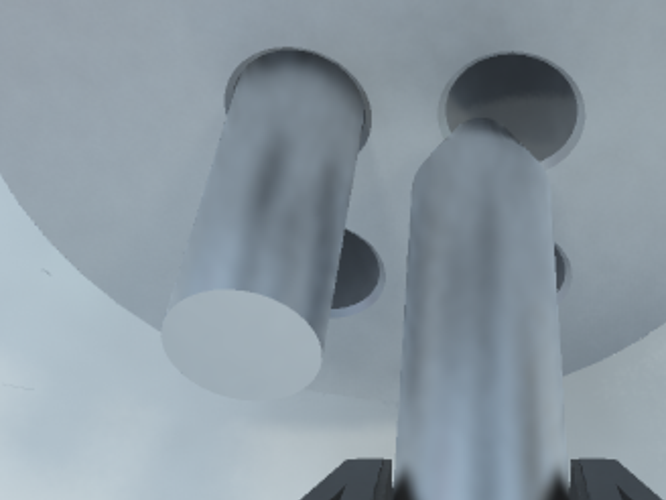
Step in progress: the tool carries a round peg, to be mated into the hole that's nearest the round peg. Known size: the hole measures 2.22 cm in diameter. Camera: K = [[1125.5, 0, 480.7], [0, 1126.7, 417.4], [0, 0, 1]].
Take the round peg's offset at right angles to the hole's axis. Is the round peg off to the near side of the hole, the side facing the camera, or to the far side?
far
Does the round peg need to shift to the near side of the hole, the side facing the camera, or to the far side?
near
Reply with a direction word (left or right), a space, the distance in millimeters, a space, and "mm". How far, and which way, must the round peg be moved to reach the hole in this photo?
right 4.8 mm
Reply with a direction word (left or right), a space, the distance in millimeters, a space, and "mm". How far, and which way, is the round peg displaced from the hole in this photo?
left 4.8 mm
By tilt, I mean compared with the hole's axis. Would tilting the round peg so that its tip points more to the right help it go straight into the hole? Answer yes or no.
yes
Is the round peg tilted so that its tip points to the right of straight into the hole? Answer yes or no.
no
